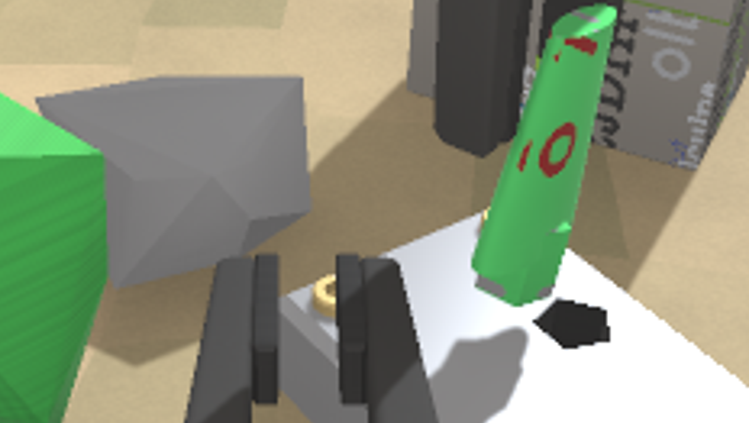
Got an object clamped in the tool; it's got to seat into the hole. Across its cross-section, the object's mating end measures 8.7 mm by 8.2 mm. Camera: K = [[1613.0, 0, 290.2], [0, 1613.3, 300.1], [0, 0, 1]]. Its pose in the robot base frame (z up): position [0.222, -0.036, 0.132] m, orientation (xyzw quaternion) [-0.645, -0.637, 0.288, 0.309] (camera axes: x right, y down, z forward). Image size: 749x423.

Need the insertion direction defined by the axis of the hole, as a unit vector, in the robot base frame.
[0.00, 0.00, -1.00]
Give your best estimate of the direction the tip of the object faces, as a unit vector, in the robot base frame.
[0.13, -0.14, -0.98]
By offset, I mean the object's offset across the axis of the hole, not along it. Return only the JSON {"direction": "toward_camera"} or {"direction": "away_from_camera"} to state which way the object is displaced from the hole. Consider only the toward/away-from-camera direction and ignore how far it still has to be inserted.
{"direction": "toward_camera"}
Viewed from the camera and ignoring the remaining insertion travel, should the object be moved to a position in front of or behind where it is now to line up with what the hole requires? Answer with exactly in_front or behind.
behind
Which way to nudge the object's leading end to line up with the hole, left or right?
right
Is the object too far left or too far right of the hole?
left
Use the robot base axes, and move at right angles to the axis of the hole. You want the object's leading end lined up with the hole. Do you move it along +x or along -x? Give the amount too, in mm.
-x, 1.0 mm
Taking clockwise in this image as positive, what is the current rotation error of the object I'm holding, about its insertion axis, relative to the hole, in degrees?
-20.1°
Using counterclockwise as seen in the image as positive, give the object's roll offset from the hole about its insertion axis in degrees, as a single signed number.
20.1
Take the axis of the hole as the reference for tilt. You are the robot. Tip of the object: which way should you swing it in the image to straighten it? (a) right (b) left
a
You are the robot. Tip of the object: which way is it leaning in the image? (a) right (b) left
b
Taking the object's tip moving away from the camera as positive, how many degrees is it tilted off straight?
-9.2°
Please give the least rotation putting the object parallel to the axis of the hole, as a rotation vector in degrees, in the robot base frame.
[8, 7, 0]
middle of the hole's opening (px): (574, 323)
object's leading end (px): (510, 286)
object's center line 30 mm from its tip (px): (581, 34)
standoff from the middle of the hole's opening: 6.3 mm
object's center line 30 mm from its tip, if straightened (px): (544, 50)
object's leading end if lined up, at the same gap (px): (582, 280)
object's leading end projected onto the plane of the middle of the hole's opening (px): (504, 329)
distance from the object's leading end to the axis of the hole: 8.1 mm
